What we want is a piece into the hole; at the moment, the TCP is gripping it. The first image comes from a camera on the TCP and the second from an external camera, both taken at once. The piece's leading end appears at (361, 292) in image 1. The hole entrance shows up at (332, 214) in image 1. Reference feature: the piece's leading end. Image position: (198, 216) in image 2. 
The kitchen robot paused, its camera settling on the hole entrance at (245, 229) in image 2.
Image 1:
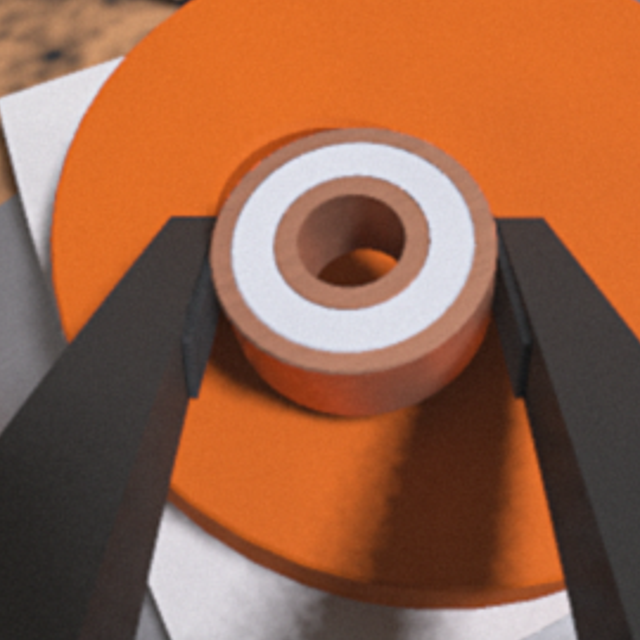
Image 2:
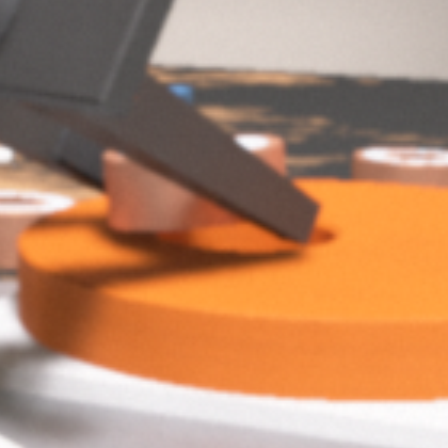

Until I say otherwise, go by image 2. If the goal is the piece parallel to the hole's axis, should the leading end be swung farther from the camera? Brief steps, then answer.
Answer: If it were straight, the piece would be seen about 78° from end-on
It's seen about 82° from end-on
Its back end leans 82 - 78 = 4° farther from the camera, so its leading end points closer to the camera
Answer: Yes
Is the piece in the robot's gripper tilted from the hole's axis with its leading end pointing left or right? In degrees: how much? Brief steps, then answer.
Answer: Leading end at (198, 216)
10 mm back along its center line: (193, 162)
If it were straight, that would be at (199, 163)
The difference has a component of 5.6 px left
At about 5.51 px/mm, that's 5.6 / 5.51 = 1.0 mm
Its back end leans asin(1.0 / 10) = 6° that way, so its leading end points right
Answer: Right, 6 degrees
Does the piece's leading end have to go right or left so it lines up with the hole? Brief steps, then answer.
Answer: Leading end at (198, 216), hole at (245, 229)
Gap along the axis ≈ 5.2 mm
Pushed straight in, it lands at (197, 243)
Its miss has a component of 47.9 px left
Scale that way ≈ 5.42 px/mm
Offset = 47.9 / 5.42 = 8.8 mm
Answer: Right
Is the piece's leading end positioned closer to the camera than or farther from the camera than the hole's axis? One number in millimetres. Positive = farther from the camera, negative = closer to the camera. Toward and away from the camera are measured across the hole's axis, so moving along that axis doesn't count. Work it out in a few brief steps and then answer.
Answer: Image 2: leading end at (198, 216), hole at (245, 229)
Image 1: leading end at (361, 292), hole at (332, 214)
Let g be the gap along the axis, d the offset away from image 2's camera, and s the offset to the right in image 2
s ≈ -8.8 mm
In image 2 it looks 2.2 mm out along the axis: 0.98 g + 0.21 d = 2.2
In image 1 it looks 3.7 mm across the axis (right is positive): -0.73 d + 0.68 s = 3.7
Solving: g = 5.1 mm, d = -13.3 mm
Answer: -13.3
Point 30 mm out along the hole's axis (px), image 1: (335, 63)
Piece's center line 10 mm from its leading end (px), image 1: (353, 252)
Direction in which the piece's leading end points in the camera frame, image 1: [0.08, 0.57, 0.82]
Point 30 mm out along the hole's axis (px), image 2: (249, 72)
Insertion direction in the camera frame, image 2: [0.01, 0.98, 0.21]
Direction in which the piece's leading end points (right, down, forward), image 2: [0.10, 0.99, 0.12]
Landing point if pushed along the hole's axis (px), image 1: (359, 312)
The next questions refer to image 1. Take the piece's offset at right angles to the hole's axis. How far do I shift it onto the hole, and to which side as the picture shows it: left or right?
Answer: 4.1 mm to the left
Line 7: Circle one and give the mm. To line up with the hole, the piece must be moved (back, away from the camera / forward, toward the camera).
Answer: Back, away from the camera, 15.4 mm
